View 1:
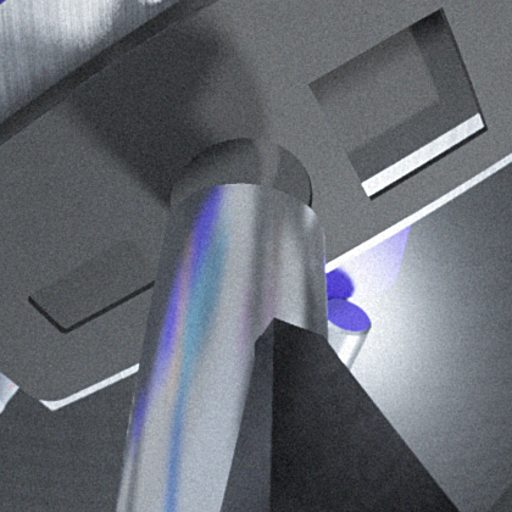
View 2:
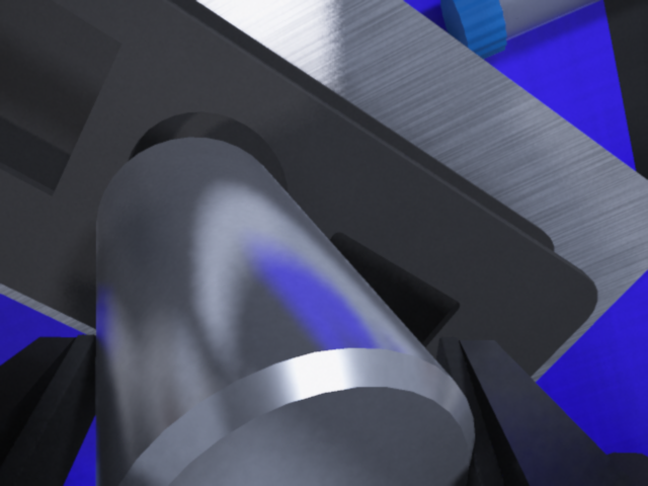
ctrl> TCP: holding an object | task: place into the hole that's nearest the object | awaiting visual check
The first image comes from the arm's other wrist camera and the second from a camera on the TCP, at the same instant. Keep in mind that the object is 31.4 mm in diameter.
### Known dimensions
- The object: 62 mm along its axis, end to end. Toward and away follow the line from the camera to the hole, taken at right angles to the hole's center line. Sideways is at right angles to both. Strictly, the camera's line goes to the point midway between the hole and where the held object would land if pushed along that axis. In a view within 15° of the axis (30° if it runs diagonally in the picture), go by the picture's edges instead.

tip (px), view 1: (245, 232)
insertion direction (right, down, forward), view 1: [-0.16, -0.44, 0.88]
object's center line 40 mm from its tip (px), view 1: (230, 424)
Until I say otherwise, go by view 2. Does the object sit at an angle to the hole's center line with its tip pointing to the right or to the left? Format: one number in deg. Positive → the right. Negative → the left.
-18
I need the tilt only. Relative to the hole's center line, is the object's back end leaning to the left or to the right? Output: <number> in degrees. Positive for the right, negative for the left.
18
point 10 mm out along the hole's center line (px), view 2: (195, 212)
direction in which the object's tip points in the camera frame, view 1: [0.05, -0.69, 0.73]
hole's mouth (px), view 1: (242, 204)
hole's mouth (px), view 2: (206, 194)
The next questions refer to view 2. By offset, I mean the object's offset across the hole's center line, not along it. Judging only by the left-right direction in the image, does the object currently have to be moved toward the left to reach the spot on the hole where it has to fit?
Yes
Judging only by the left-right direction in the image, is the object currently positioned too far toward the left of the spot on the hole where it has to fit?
No
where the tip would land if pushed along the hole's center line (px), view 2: (207, 200)
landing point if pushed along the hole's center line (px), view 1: (237, 202)
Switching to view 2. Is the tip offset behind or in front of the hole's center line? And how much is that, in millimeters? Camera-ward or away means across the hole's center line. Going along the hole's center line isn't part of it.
behind, 1.0 mm
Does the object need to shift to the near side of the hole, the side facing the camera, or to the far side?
near
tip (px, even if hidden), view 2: (194, 223)
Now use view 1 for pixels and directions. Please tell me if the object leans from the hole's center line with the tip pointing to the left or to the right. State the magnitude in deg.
right, 15 deg
